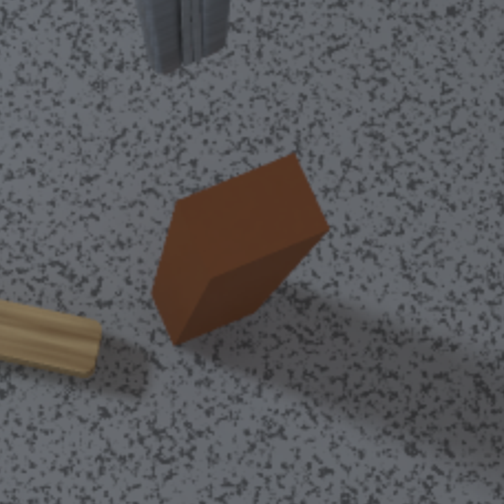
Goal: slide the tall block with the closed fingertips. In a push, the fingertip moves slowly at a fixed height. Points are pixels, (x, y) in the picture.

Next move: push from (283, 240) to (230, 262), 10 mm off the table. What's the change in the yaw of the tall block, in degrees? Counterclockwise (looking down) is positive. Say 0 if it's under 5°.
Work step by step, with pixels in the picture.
In the picture, it goes mostly left.
The center of mass is at (222, 267). Projected to the push's height, it's at (205, 298).
The push's line passes above the center of mass.
Pushing left, above the center of mass, turns it counterclockwise.
Answer: 17
